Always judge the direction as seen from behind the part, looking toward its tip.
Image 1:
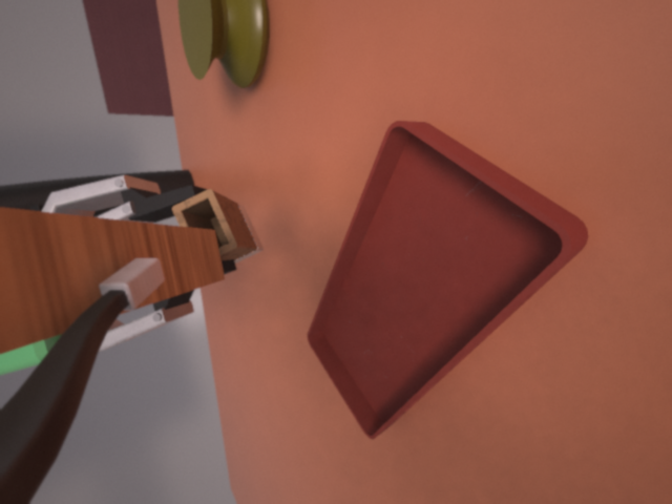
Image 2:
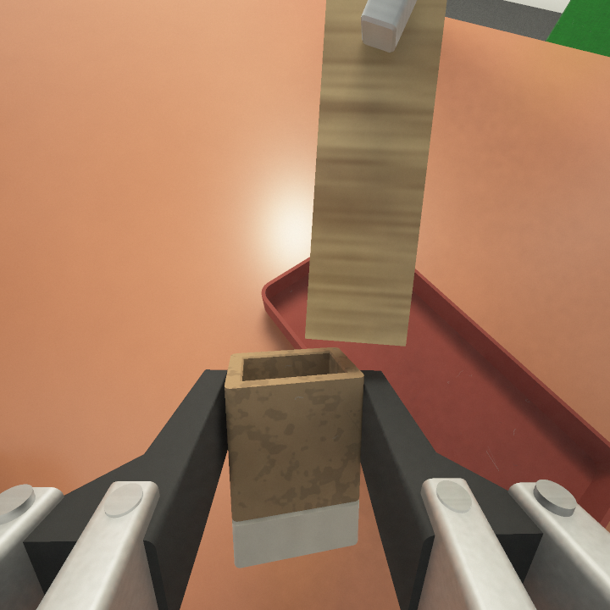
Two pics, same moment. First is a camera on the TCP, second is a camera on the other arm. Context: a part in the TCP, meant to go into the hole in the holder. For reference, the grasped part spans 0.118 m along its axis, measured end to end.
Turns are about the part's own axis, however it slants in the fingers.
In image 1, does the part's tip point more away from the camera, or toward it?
away
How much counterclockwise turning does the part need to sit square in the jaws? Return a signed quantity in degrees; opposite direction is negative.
-10.2
